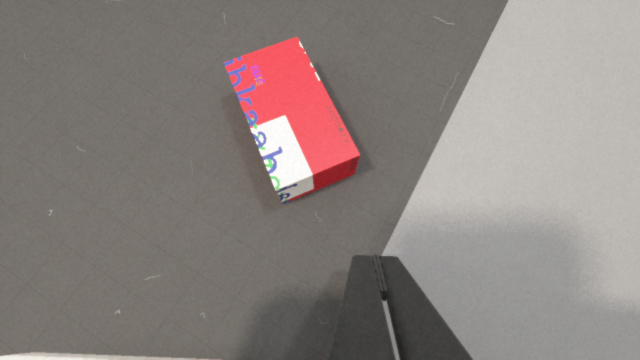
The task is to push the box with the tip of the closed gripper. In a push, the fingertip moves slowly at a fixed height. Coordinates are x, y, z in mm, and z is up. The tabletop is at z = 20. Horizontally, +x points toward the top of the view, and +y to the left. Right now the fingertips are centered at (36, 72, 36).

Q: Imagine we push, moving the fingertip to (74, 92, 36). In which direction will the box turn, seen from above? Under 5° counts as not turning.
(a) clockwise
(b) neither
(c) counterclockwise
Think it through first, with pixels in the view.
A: The push goes from (374, 259) to (316, 160).
In the view, it goes mostly up.
The center of mass is at (290, 119). Projected to the push's height, it's at (288, 112).
The push's line passes through the center of mass.
Pushing up, through the center of mass, slides it with almost no turn.
Answer: b
